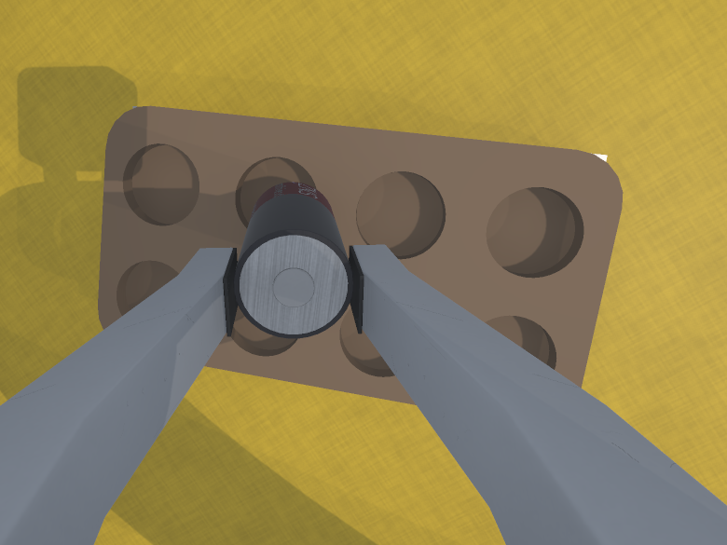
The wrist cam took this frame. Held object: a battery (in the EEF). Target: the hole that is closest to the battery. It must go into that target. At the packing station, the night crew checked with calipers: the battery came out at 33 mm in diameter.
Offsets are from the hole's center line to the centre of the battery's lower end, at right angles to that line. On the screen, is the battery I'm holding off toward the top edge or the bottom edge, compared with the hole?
bottom
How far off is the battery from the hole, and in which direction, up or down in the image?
8.7 mm down
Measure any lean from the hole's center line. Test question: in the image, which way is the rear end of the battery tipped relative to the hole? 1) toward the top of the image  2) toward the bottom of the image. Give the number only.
2
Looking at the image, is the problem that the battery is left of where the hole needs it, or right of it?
It's right of it.
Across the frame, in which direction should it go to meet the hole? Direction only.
left
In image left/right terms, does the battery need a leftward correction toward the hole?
Yes
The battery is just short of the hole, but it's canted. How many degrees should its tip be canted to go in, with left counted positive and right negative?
-10°
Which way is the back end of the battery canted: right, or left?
It's canted right.
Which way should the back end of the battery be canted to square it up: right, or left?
It should be canted left.
